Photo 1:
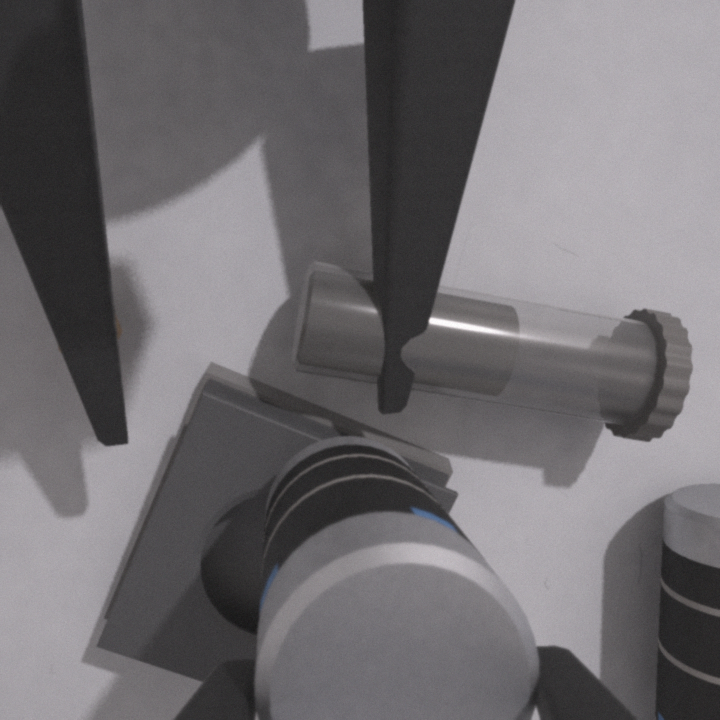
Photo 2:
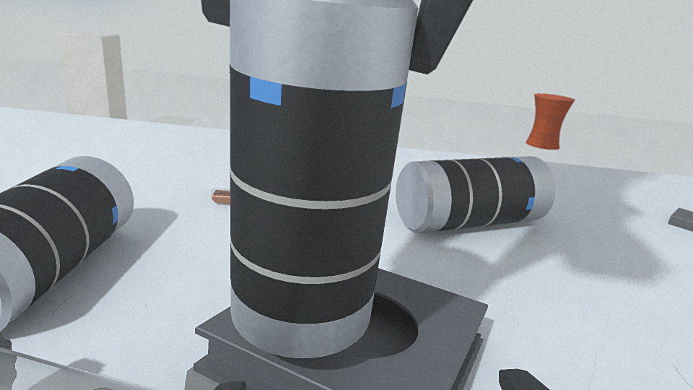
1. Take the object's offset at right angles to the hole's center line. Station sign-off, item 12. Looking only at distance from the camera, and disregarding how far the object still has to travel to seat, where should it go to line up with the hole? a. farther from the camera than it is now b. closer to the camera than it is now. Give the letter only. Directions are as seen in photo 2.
a
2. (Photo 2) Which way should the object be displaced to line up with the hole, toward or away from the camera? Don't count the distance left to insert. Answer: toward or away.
away
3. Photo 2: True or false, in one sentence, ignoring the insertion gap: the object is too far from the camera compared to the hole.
False, it is not too far from the camera.
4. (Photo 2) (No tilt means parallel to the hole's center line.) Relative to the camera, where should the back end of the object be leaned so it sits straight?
Away from the camera
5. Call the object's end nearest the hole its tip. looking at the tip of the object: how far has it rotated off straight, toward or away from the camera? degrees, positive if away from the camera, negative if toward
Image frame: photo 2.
+8°
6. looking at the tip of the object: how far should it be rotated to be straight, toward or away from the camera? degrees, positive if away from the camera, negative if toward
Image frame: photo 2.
-8°
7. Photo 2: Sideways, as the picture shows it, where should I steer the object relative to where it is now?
Further right
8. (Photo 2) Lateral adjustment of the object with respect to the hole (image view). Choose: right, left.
Right
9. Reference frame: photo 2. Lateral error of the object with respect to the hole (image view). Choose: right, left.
Left
